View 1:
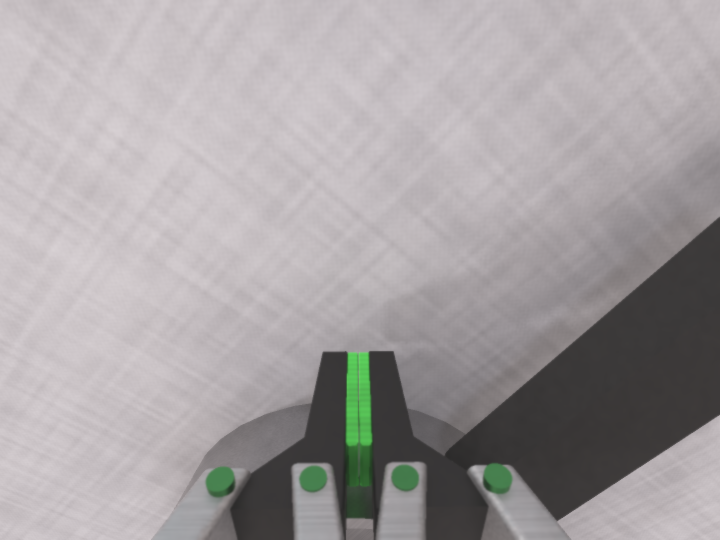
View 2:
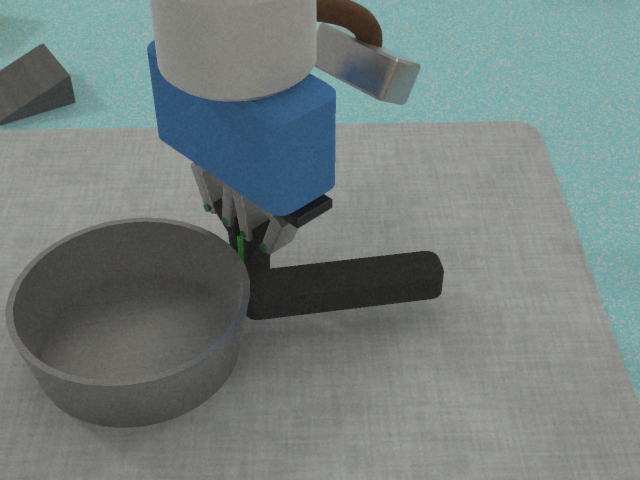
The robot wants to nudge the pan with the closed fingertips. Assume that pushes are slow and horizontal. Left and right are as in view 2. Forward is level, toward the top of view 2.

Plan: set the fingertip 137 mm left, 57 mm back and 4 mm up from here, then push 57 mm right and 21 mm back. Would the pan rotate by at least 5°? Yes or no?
Yes
